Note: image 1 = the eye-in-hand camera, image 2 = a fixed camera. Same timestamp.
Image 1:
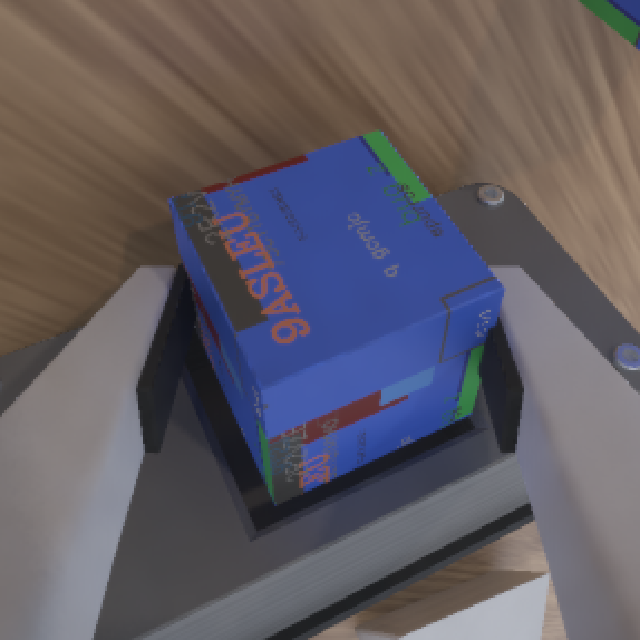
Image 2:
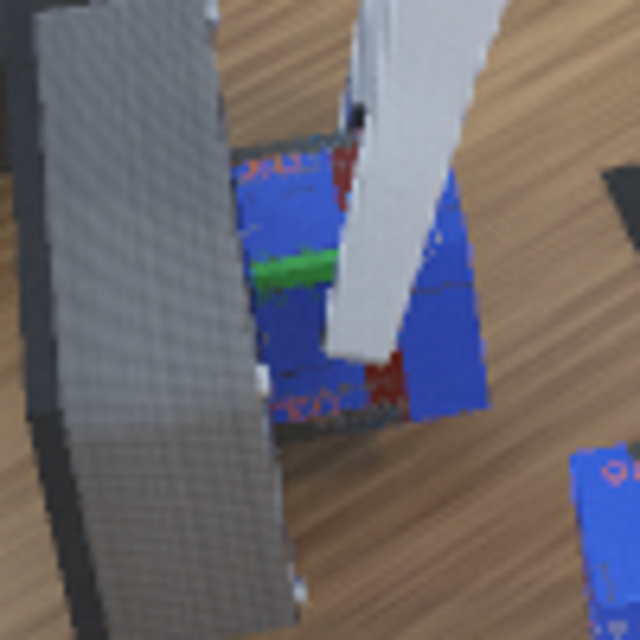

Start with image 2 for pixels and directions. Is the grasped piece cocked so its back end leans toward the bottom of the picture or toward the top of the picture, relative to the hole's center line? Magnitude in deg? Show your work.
Leading end at (252, 297)
30 mm back along its center line: (447, 263)
If it were straight, that would be at (447, 263)
The difference has a component of 0.1 px toward the top of the picture
At about 6.45 px/mm, that's 0.1 / 6.45 = 0.0 mm
Its back end leans asin(0.0 / 30) = 0° that way
Final answer: 0°
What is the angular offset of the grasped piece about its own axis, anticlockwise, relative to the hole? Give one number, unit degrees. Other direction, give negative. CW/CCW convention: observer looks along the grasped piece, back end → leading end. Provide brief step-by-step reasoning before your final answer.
Across its leading end, its midline runs from (237, 211) to (266, 379)
Matched to the hole, that would run from (237, 211) to (266, 379)
So it's rolled about 0°
Final answer: 0
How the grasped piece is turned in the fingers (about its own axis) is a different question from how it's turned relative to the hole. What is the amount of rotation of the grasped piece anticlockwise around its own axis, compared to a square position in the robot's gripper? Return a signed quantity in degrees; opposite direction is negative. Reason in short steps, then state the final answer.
Across its leading end, its midline runs from (237, 211) to (266, 379)
Square in the fingers, that would run from (235, 192) to (269, 400)
So it's rolled about 26° anticlockwise
Final answer: 26
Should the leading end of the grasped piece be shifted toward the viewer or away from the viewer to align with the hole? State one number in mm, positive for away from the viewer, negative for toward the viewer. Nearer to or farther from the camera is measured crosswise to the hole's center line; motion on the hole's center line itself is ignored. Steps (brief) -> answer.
Image 2: leading end at (252, 297), hole at (250, 292)
Image 1: leading end at (328, 372), hole at (317, 375)
Let g be the gap along the axis, d the offset away from image 2's camera, and s the offset downward in image 2
s ≈ 0.7 mm
In image 2 it looks 0.1 mm out along the axis: 1.0 g + 0.02 d = 0.1
In image 1 it looks 1.7 mm across the axis (right is positive): -0.97 d + 0.23 s = 1.7
Solving: g = 0.1 mm, d = -1.6 mm
Final answer: 1.6
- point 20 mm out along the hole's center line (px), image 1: (316, 301)
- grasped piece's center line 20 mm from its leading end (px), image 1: (328, 299)
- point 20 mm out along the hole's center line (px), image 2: (380, 270)
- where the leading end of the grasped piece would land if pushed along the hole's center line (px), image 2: (251, 297)
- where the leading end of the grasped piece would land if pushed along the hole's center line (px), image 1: (328, 373)
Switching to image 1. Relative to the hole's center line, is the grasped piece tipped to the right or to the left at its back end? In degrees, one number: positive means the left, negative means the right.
0
